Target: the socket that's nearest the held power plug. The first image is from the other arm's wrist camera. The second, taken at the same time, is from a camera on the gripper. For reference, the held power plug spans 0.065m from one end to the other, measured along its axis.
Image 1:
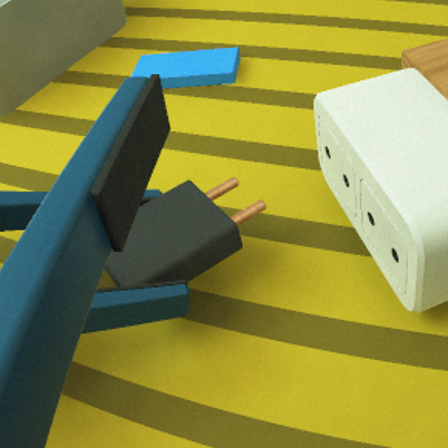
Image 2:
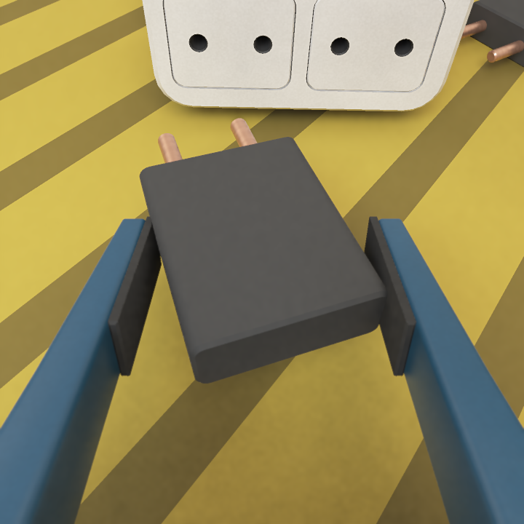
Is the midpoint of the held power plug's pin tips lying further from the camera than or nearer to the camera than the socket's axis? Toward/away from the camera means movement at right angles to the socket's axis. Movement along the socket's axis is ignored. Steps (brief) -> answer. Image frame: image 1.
Image 1: tip at (249, 192), socket at (336, 166)
Image 2: tip at (202, 131), socket at (230, 43)
Let g be the gap along the axis, d the offset away from image 1's camera, and s the offset downward in image 1
s ≈ -0.7 mm
In image 1 it looks 36.4 mm out along the axis: 0.97 g + 0.26 d = 36.4
In image 2 it looks -5.5 mm across the axis (right is positive): -0.66 d + 0.75 s = -5.5
Solving: g = 35.5 mm, d = 7.5 mm
Final answer: further
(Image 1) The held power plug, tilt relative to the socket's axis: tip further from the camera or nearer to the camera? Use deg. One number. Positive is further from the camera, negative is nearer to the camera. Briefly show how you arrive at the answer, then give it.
If it were straight, the held power plug would be seen about 84° from end-on
It's seen about 70° from end-on
Its tail end leans 84 - 70 = 14° nearer to the camera, so its tip points further from the camera
Final answer: 14
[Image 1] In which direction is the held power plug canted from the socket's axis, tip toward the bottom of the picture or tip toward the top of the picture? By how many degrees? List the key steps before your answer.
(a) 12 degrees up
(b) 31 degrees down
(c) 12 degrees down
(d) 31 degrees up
Tip at (249, 192)
50 mm back along its center line: (143, 254)
If it were straight, that would be at (131, 228)
The difference has a component of 27.5 px toward the bottom of the picture
At about 2.62 px/mm, that's 27.5 / 2.62 = 10.5 mm
Its tail end leans asin(10.5 / 50) = 12° that way, so its tip points toward the top of the picture
Final answer: a
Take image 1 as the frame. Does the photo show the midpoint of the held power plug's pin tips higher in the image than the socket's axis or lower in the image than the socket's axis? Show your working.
Tip at (249, 192), socket at (336, 166)
Gap along the axis ≈ 35.7 mm
Pushed straight in, it lands at (331, 166)
Its miss has a component of 1.6 px toward the top of the picture
Scale that way ≈ 2.45 px/mm
Offset = 1.6 / 2.45 = 0.7 mm
Final answer: higher
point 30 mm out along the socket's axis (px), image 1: (265, 188)
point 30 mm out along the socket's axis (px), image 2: (226, 103)
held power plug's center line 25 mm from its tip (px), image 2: (230, 195)
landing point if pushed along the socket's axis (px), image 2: (211, 58)
